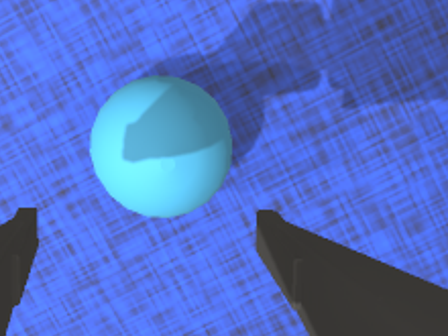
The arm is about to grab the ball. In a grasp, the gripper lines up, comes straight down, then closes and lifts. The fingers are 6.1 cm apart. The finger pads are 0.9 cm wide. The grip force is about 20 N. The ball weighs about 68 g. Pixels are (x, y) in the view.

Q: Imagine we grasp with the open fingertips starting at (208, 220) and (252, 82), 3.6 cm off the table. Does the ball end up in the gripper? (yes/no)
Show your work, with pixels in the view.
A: Way in: clear.
The fingers overlap it by 1.3 cm from their tips.
They only catch its edge, so the first finger pushes it aside.
Answer: no
